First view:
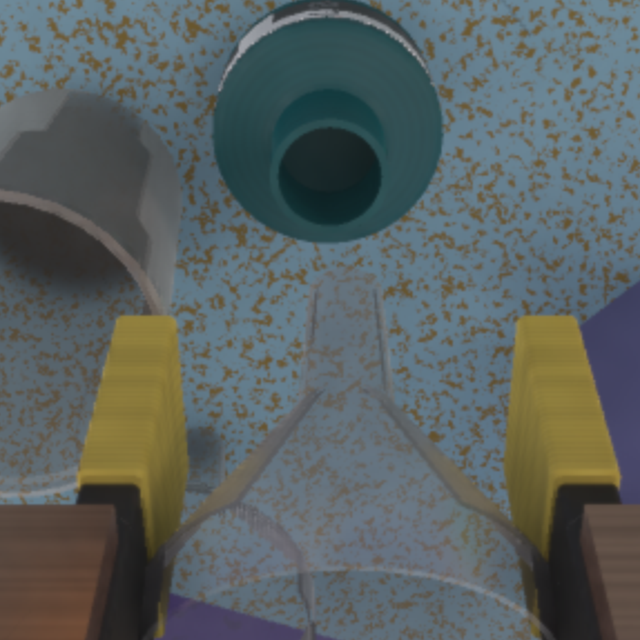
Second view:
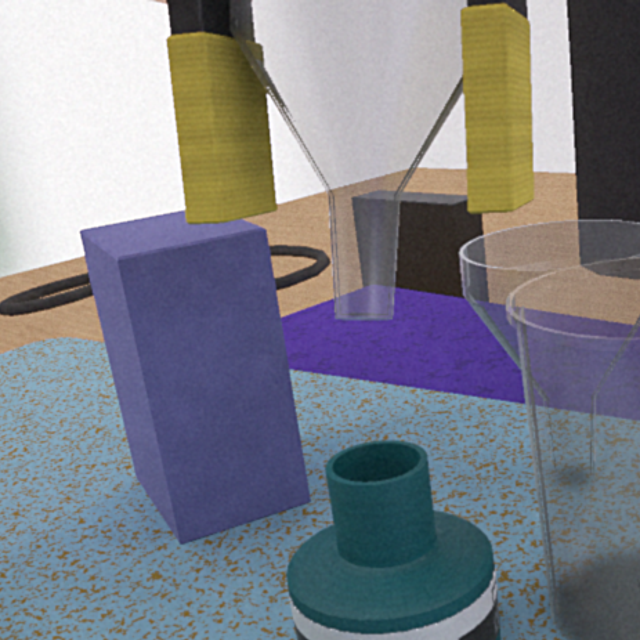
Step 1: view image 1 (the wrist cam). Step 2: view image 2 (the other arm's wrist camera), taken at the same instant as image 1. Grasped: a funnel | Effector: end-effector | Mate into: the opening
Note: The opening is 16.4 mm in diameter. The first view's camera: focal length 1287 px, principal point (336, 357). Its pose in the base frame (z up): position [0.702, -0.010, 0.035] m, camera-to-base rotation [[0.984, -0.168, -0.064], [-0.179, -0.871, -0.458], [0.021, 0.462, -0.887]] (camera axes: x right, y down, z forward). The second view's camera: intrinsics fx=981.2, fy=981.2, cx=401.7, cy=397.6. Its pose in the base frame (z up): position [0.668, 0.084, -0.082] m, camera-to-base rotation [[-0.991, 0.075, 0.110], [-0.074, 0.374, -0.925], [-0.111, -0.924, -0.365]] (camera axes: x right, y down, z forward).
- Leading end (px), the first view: (345, 293)
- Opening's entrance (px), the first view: (329, 177)
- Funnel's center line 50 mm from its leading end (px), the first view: (347, 594)
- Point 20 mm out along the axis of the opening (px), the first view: (332, 224)
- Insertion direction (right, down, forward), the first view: [-0.02, -0.46, 0.89]
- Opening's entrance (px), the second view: (376, 461)
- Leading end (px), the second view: (364, 318)
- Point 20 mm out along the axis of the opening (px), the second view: (362, 359)
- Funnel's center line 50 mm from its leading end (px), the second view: (364, 42)
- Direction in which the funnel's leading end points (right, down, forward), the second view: [0.00, 1.00, 0.03]
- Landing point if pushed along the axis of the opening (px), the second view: (380, 441)
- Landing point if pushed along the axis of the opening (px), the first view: (341, 230)

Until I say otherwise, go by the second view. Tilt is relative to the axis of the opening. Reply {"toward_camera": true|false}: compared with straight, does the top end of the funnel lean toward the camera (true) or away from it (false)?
{"toward_camera": false}

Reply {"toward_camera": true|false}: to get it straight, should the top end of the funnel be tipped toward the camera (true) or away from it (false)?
{"toward_camera": true}

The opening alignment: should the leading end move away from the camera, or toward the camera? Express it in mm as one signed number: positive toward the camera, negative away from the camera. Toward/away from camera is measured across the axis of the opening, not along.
+9.0

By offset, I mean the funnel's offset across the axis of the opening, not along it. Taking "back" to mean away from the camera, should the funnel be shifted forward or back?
forward

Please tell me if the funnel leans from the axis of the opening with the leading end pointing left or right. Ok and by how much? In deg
Left, 8°

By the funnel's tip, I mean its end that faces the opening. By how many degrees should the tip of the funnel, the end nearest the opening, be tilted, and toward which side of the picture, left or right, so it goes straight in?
8° to the right

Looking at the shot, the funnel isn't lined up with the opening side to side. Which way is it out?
Right

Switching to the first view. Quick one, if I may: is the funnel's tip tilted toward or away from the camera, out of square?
Toward

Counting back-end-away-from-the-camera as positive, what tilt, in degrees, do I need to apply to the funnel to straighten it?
-21 degrees
